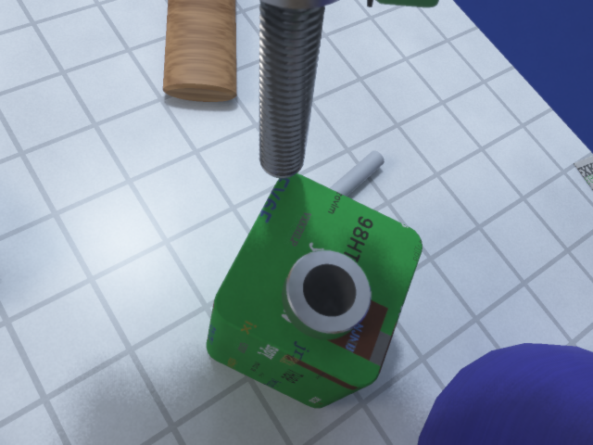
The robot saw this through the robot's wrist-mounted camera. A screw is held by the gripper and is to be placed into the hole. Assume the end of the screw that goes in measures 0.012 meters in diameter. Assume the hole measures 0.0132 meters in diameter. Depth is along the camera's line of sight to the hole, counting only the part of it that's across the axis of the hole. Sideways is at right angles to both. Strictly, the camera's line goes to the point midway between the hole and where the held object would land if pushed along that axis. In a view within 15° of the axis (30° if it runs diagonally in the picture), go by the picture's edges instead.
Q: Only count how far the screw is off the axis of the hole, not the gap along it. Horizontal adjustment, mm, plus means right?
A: 24.9 mm

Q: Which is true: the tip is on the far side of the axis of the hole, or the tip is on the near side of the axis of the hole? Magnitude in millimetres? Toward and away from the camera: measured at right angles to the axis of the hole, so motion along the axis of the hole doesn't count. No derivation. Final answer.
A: 26.5 mm to the far side

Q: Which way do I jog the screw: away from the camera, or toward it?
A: toward

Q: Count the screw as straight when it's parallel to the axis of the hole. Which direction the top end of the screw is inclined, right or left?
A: It is inclined to the left.

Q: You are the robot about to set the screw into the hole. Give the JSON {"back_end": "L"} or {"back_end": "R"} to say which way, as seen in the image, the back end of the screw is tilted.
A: {"back_end": "L"}
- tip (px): x=281, y=160
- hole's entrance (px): x=329, y=289
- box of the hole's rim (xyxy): [302, 264, 356, 316]
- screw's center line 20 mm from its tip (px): x=284, y=112
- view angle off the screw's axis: 33°
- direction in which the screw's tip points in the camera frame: [-0.06, 0.44, 0.90]
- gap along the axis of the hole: 0.8 mm
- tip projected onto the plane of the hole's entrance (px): x=281, y=161
